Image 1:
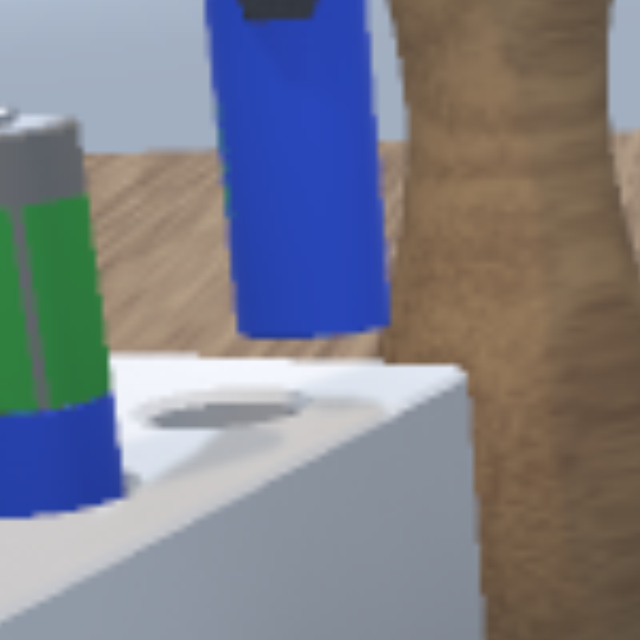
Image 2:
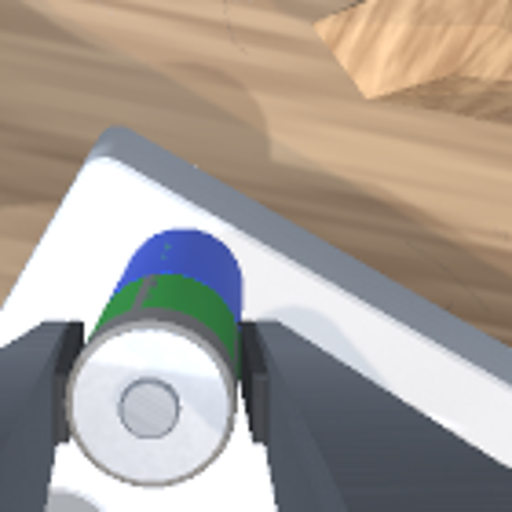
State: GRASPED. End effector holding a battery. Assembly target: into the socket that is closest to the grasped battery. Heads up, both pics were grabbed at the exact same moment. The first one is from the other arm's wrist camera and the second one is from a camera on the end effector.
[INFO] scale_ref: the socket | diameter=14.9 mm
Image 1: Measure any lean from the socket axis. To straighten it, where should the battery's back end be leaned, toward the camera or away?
It should be leaned toward the camera.
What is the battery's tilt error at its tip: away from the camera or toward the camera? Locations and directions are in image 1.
The tip is off by 4° toward the camera.
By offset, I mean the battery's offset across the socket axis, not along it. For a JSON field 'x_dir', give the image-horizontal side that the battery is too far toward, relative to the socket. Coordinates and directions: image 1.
right
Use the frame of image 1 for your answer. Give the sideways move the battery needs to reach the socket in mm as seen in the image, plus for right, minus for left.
-9 mm
